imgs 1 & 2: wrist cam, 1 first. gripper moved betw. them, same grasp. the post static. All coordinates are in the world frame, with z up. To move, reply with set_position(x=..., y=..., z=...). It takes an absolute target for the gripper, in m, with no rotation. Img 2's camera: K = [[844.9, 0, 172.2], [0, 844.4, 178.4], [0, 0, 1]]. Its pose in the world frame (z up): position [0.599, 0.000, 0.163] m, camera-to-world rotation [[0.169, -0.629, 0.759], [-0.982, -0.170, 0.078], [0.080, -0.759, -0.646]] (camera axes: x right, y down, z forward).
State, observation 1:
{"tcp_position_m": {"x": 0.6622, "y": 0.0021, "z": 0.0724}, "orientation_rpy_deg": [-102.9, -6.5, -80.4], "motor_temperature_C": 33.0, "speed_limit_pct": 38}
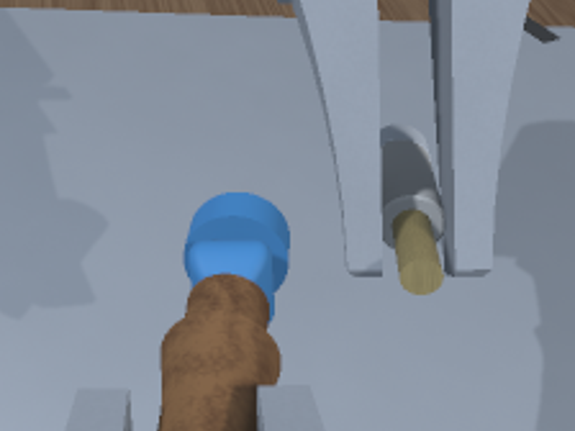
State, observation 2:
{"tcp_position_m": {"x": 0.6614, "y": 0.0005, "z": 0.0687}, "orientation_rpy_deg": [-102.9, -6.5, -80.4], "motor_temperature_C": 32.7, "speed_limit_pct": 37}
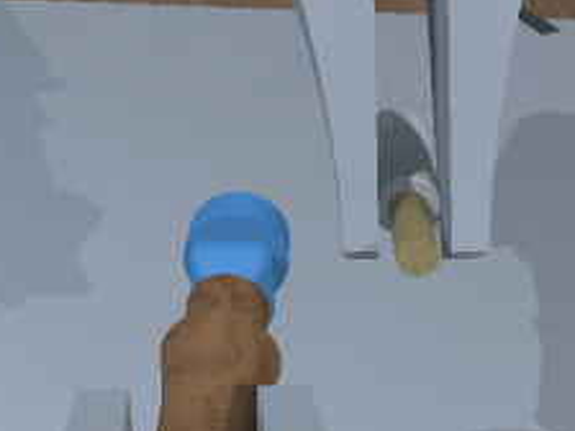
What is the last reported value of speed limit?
37%

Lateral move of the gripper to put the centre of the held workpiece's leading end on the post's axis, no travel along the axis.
set_position(x=0.6617, y=-0.0307, z=0.0702)

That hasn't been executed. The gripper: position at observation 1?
{"x": 0.6622, "y": 0.0021, "z": 0.0724}
